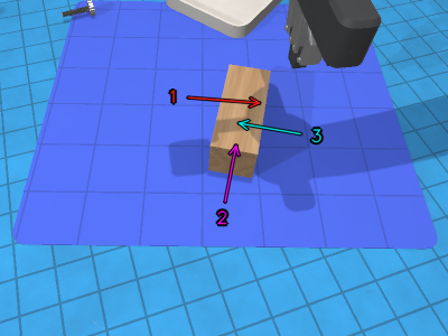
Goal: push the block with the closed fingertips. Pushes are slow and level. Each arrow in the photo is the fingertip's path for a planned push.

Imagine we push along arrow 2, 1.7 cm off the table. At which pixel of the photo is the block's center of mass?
(240, 119)

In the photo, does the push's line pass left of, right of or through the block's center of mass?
Through it

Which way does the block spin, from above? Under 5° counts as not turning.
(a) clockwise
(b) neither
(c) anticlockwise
b
